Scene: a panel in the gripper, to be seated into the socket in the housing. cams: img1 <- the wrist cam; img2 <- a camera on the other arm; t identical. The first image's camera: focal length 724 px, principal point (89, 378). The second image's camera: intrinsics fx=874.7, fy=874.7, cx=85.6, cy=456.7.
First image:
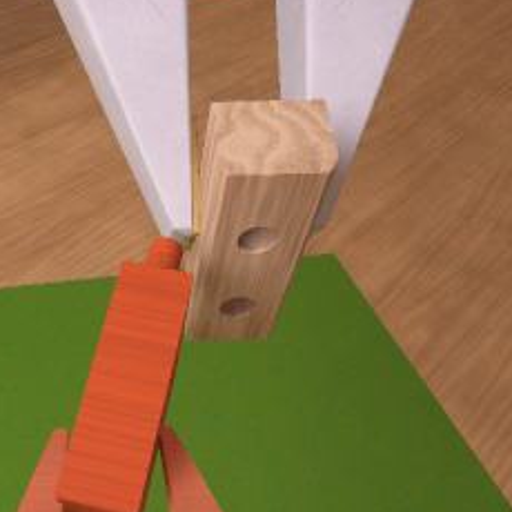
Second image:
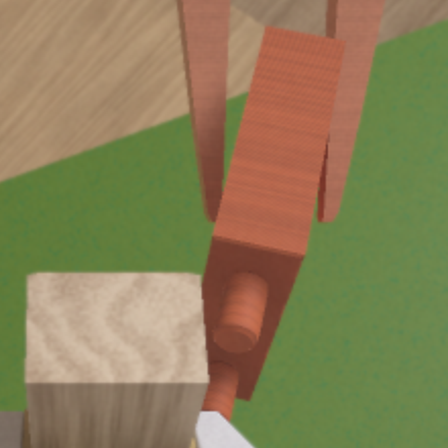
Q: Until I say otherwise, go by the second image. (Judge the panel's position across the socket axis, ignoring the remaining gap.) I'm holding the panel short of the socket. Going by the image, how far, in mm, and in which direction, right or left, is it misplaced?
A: 17.3 mm, right

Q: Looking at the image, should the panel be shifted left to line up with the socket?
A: Yes

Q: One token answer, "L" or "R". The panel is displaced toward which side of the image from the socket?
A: R

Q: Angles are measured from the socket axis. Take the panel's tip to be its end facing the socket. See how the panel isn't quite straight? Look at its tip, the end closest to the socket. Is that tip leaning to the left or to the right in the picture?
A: Left

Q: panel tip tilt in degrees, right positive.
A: -15

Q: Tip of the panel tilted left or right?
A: Left

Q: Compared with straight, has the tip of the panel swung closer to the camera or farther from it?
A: closer

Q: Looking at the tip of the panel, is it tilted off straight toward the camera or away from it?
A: Toward
